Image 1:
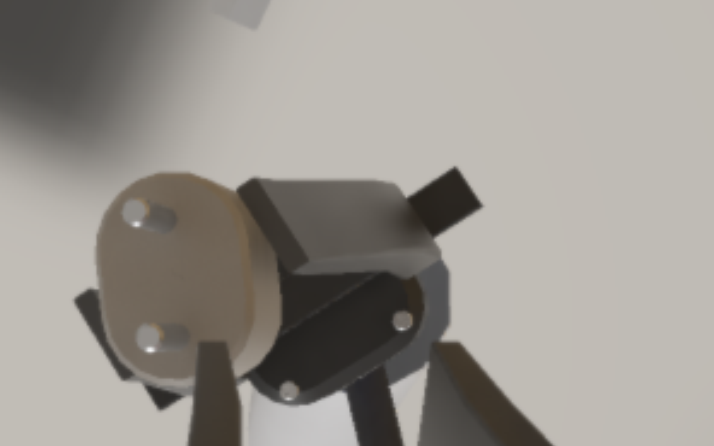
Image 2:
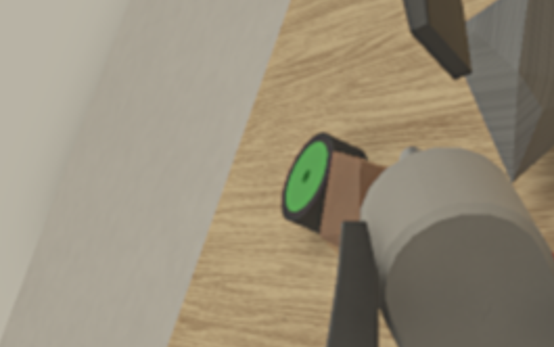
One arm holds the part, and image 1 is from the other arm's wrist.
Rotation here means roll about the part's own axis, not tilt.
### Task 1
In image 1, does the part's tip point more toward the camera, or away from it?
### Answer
Toward
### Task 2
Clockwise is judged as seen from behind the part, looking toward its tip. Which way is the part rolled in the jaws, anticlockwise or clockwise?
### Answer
Anticlockwise
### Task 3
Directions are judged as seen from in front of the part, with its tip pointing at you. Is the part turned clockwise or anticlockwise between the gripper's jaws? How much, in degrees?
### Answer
Clockwise, 26°
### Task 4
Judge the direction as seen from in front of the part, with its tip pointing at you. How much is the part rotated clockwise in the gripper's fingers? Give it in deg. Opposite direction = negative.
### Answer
26
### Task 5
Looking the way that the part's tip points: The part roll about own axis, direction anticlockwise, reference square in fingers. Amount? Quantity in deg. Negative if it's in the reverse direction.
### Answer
26
